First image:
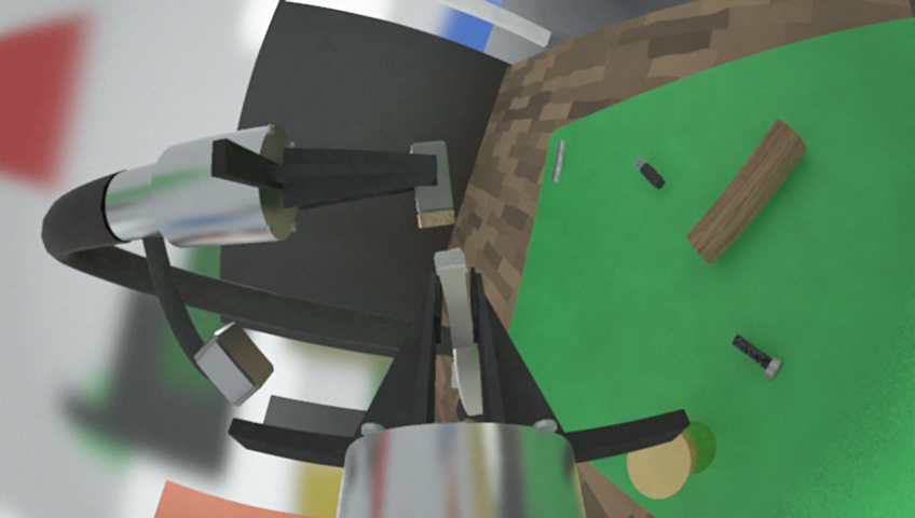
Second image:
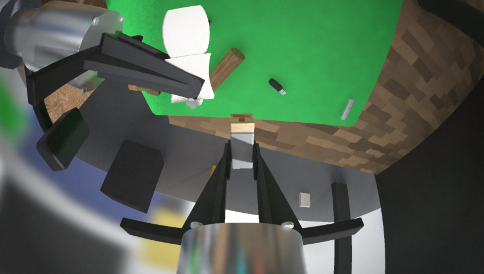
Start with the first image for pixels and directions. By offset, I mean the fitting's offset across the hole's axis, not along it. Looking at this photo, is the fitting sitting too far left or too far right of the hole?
It's sitting too far right.
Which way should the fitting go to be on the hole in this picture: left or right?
left
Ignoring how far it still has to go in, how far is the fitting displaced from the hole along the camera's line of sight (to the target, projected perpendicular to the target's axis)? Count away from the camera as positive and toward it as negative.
-31 mm
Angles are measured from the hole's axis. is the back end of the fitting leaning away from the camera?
no
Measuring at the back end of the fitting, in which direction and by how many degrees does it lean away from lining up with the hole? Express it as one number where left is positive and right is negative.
-3°
